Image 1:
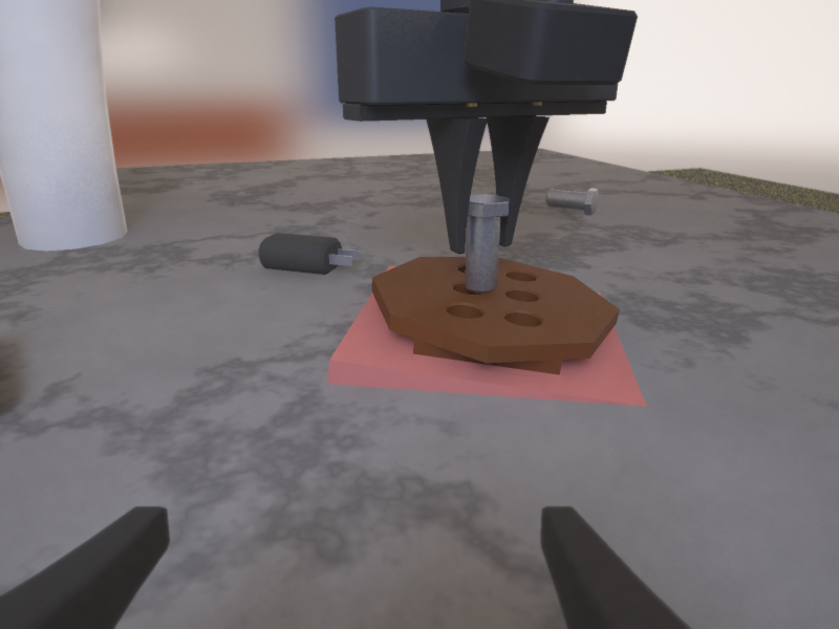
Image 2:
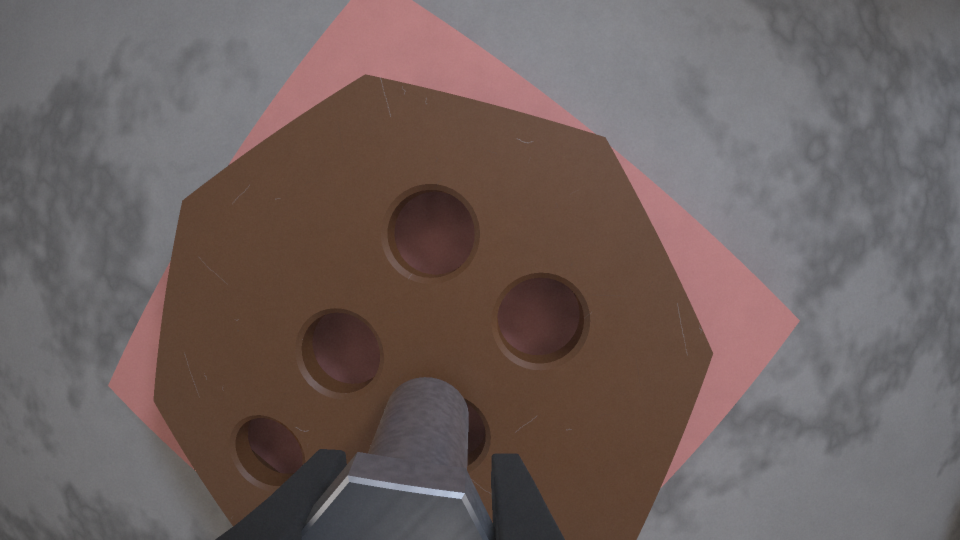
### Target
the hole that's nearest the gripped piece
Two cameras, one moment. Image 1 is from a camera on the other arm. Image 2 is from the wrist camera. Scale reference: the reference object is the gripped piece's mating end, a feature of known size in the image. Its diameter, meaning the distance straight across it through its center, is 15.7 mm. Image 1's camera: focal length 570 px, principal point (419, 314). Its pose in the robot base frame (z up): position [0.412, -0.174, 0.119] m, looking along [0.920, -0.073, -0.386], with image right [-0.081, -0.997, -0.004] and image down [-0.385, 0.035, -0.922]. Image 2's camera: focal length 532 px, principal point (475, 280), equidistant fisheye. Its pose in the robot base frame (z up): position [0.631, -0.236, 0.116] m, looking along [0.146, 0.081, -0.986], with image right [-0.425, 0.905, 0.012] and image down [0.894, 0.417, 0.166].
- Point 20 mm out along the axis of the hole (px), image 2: (429, 484)
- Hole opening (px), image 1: (469, 287)
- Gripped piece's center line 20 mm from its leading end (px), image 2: (417, 463)
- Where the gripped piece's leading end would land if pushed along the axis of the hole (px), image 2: (428, 410)
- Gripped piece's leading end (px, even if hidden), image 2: (427, 411)

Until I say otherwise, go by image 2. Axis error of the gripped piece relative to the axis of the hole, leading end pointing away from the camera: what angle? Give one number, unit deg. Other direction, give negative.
-3

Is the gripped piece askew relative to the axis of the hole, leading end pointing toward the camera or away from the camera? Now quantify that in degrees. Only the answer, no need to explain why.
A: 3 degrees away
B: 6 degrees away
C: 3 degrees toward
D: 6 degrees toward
C
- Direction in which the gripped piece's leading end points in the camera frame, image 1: [0.00, 0.93, 0.37]

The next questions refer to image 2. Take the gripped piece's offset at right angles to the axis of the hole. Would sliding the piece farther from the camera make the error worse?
No

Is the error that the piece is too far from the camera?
No
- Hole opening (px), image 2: (443, 437)

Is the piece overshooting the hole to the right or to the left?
left
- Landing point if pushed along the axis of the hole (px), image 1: (480, 291)
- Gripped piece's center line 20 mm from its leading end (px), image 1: (482, 250)
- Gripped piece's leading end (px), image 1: (480, 289)
